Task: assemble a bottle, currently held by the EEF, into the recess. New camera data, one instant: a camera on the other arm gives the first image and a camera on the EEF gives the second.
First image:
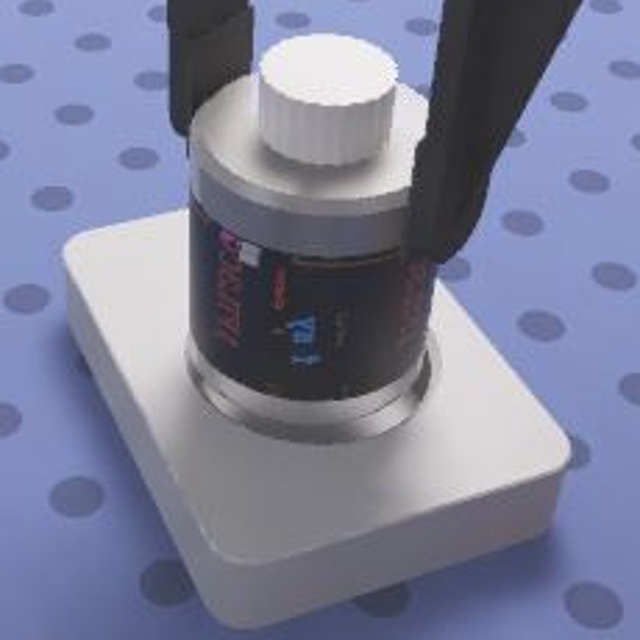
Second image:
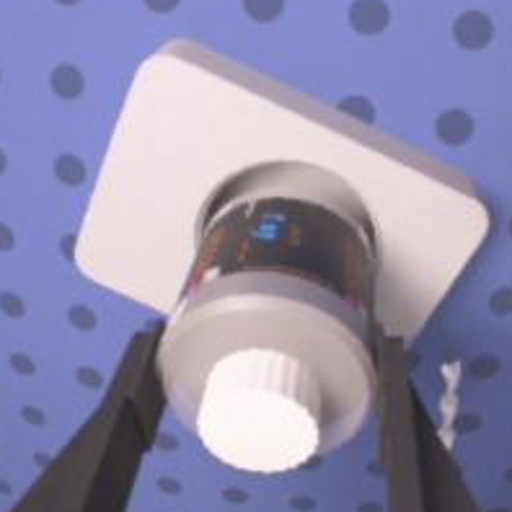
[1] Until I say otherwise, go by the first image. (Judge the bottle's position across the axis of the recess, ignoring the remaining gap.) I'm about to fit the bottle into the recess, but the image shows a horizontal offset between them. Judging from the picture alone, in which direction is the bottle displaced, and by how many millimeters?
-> Left, 1.6 mm.
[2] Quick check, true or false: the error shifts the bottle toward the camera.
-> True
